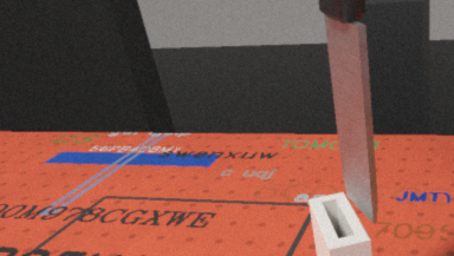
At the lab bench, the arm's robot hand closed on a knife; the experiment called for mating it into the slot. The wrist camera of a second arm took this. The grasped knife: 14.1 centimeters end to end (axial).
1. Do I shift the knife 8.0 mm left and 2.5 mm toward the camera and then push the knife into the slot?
No. Tilt the knife's rear end 3 deg away from the camera, pivoting on its tip. Roll it 10 deg clockwise, as seen from its rear end. Then make that move, and push it straight in.
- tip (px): [361, 209]
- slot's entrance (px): [337, 217]
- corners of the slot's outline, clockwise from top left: [321, 201], [335, 198], [354, 234], [338, 238]
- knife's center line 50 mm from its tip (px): [346, 52]
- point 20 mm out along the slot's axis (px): [330, 160]
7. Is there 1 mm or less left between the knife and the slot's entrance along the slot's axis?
yes
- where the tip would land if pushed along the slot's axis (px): [361, 210]
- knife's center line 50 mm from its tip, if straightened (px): [347, 50]
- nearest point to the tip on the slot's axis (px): [336, 215]
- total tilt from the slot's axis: 3 deg
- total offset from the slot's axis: 8.3 mm
